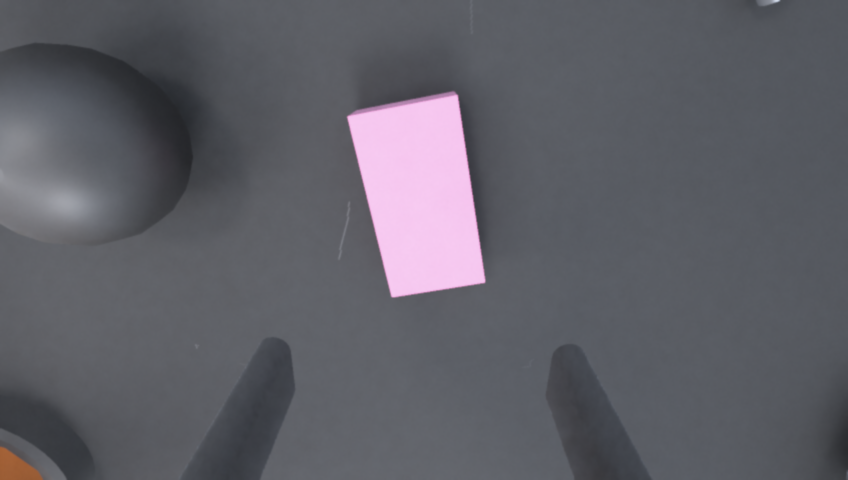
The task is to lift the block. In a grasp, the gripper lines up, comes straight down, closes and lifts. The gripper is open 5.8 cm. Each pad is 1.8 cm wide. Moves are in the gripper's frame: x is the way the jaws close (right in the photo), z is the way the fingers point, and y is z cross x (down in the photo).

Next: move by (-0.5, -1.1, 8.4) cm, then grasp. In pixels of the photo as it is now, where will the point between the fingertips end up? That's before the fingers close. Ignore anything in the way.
(411, 209)

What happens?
It's held firmly, and lifts cleanly.

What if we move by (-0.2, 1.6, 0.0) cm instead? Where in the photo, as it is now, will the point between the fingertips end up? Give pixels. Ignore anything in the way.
(412, 426)

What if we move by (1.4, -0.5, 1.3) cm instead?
(477, 320)

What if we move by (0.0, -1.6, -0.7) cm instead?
(421, 331)

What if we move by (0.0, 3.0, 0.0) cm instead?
(418, 466)

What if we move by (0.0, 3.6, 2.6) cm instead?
(420, 409)

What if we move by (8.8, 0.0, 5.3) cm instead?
(681, 273)

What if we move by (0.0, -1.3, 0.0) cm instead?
(422, 323)
